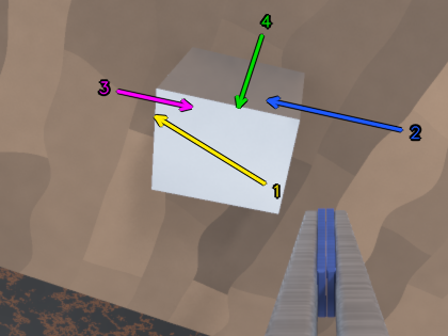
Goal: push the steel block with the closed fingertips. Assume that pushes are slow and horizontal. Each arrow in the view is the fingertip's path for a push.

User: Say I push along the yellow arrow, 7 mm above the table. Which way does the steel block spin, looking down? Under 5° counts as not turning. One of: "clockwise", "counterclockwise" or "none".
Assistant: clockwise
